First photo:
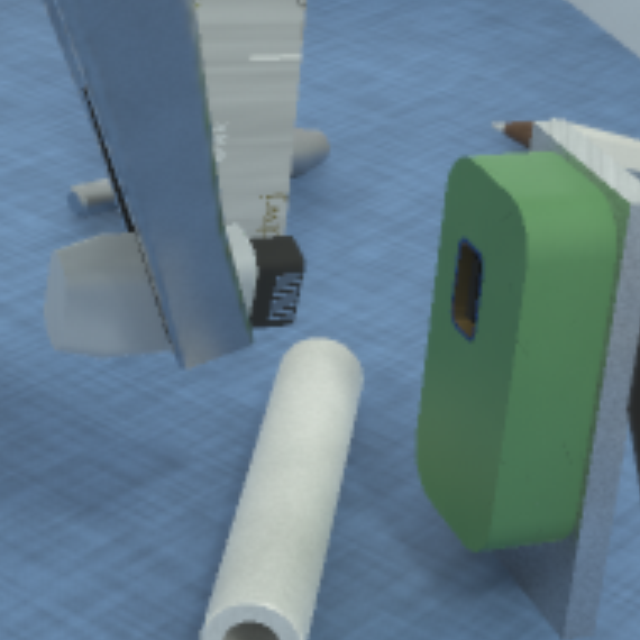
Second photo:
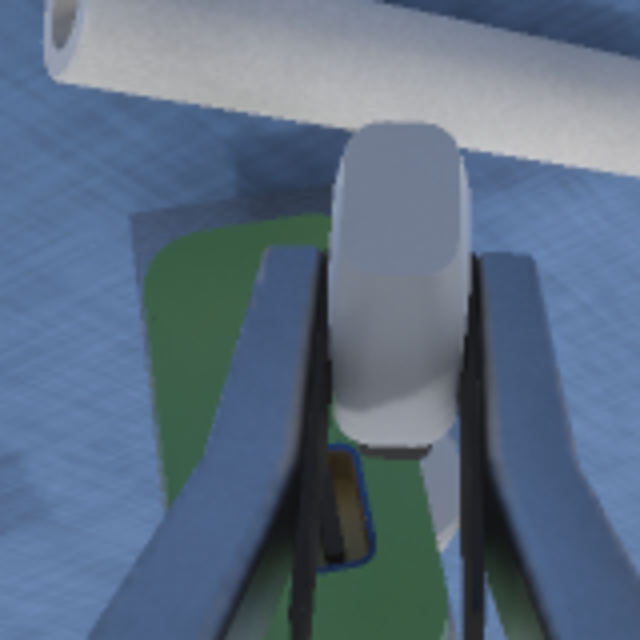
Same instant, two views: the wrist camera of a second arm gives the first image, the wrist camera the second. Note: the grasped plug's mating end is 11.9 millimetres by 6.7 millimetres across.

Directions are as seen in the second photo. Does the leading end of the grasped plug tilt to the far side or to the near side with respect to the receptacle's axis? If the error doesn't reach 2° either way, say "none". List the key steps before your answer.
Leading end at (396, 398)
30 mm back along its center line: (400, 220)
If it were straight, that would be at (402, 221)
The difference has a component of 1.0 px to the far side
At about 11.49 px/mm, that's 1.0 / 11.49 = 0.1 mm
Its back end leans asin(0.1 / 30) = 0° that way
Answer: none

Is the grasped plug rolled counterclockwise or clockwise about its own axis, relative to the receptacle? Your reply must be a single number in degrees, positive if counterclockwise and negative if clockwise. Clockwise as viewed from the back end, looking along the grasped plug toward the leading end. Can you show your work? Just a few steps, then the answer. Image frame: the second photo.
Across its leading end, its midline runs from (359, 397) to (433, 399)
Matched to the receptacle, that would run from (359, 405) to (432, 392)
So it's rolled about 13° clockwise
Answer: -13
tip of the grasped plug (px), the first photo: (292, 280)
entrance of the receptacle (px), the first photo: (467, 289)
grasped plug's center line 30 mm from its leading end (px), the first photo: (79, 299)
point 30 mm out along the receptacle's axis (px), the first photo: (263, 307)
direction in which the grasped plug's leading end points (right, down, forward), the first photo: [0.92, -0.06, 0.39]
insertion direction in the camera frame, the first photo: [0.92, -0.06, 0.39]
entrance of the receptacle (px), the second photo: (327, 507)
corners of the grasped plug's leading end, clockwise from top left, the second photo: (362, 339), (434, 341), (432, 461), (356, 459)
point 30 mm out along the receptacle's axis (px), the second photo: (319, 377)
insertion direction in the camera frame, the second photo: [-0.06, 0.55, 0.83]
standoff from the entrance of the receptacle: 23.4 mm
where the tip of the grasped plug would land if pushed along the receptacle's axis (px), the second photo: (392, 497)
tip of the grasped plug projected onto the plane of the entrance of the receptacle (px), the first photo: (447, 267)

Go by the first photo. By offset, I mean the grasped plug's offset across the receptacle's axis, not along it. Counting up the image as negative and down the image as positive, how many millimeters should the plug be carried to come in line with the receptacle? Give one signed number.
+3.3 mm

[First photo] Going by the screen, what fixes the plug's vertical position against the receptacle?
Bring it lower
